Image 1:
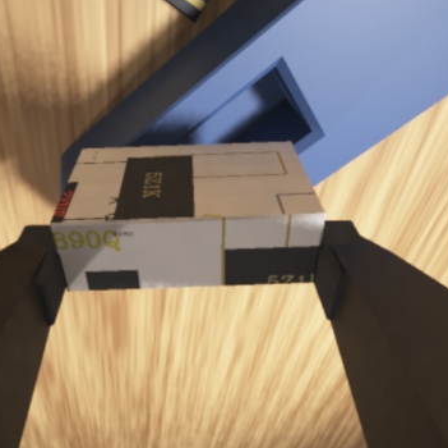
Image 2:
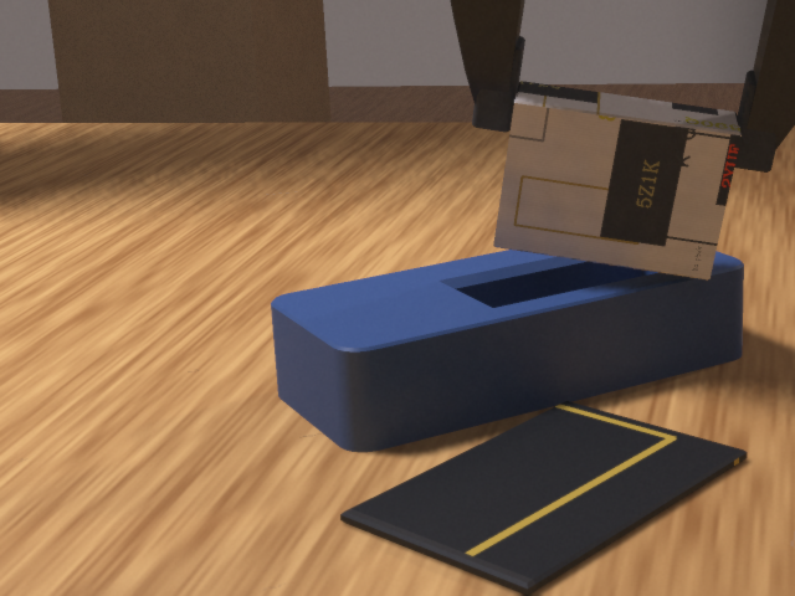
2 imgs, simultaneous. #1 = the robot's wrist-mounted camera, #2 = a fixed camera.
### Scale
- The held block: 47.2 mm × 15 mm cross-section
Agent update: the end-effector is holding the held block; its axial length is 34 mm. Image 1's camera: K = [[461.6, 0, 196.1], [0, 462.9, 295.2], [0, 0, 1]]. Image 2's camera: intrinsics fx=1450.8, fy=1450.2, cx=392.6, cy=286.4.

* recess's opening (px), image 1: (208, 171)
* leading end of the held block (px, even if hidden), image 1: (188, 175)
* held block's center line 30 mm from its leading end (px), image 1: (189, 244)
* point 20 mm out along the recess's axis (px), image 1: (227, 218)
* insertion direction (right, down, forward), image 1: [-0.20, -0.70, 0.68]
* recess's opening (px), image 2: (573, 271)
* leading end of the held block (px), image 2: (601, 250)
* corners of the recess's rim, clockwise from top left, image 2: (450, 281), (642, 242), (695, 261), (496, 304)
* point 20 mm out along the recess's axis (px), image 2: (572, 185)
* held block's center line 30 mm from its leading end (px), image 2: (624, 123)
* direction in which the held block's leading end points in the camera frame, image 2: [-0.10, 0.90, 0.43]
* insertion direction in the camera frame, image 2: [0.05, 0.95, 0.30]
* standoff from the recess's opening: 5.7 mm
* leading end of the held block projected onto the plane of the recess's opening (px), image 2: (601, 275)
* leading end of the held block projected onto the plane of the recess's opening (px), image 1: (183, 163)

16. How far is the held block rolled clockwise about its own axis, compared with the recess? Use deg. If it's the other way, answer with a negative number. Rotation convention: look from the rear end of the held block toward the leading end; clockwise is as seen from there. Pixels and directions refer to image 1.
35

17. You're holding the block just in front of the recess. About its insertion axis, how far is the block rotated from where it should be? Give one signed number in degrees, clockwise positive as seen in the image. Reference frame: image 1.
+35°

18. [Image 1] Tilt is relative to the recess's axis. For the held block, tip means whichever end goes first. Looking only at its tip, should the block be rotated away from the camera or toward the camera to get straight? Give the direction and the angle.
Toward the camera, 10°

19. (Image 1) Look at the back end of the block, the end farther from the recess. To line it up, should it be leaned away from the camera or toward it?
Away

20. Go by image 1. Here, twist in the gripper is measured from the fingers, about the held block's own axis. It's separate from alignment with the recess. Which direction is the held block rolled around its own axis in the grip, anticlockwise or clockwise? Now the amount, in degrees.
anticlockwise, 1 deg

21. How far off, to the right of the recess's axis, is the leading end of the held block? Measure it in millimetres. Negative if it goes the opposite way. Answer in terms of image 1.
-5.0

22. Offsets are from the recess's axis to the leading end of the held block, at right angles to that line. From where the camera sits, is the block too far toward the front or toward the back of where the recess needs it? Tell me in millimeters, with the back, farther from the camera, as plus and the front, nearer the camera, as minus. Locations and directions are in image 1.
-4.9 mm

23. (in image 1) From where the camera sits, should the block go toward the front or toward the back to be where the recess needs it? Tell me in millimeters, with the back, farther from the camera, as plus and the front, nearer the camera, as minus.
+4.9 mm

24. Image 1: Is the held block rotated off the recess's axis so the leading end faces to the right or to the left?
right
